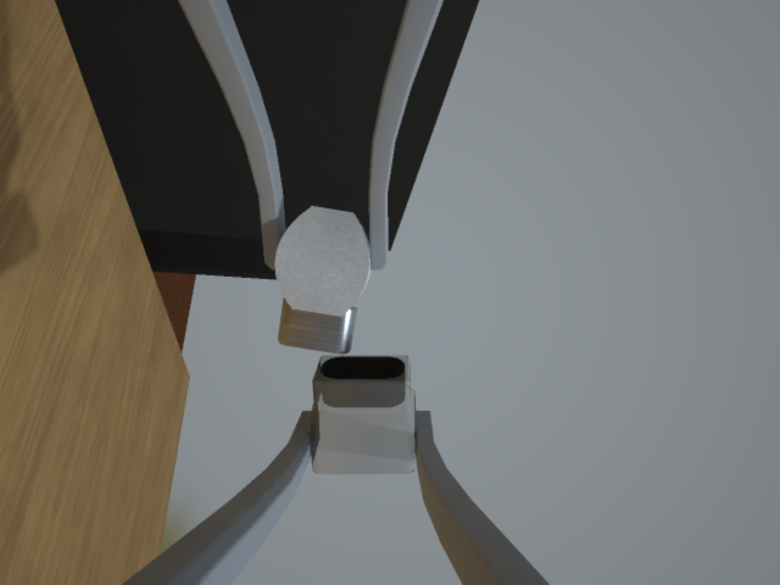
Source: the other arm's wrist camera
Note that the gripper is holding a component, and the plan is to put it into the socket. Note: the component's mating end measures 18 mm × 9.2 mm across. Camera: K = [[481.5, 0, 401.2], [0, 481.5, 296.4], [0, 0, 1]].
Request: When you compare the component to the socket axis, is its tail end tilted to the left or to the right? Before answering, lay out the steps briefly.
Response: Leading end at (314, 346)
30 mm back along its center line: (332, 225)
If it were straight, that would be at (306, 225)
The difference has a component of 25.0 px to the right
At about 4.33 px/mm, that's 25.0 / 4.33 = 5.8 mm
Its tail end leans asin(5.8 / 30) = 11° that way, so its leading end points to the left
Answer: Right
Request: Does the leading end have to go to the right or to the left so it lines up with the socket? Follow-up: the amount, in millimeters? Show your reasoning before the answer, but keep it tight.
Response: Leading end at (314, 346), socket at (363, 367)
Gap along the axis ≈ 4.4 mm
Pushed straight in, it lands at (315, 362)
Its miss has a component of 47.2 px to the left
Scale that way ≈ 4.08 px/mm
Offset = 47.2 / 4.08 = 11.6 mm
Answer: 11.6 mm right
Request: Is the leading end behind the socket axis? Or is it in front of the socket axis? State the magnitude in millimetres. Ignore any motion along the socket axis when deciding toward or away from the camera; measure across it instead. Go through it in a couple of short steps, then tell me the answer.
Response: Leading end at (314, 346), socket at (363, 367)
Gap along the axis ≈ 4.4 mm
Pushed straight in, it lands at (315, 362)
Its miss has a component of 7.9 px away from the viewer
Scale that way ≈ 1.86 px/mm
Offset = 7.9 / 1.86 = 4.2 mm
Answer: 4.2 mm behind
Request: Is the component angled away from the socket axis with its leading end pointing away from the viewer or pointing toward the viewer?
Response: Toward
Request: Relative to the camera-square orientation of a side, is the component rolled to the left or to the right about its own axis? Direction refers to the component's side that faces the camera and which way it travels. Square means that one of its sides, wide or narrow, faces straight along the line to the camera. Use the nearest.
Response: Left
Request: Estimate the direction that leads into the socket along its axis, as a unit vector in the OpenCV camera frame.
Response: [0.00, 0.94, 0.33]
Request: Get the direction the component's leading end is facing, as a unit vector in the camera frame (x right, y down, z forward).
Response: [-0.16, 0.98, 0.08]
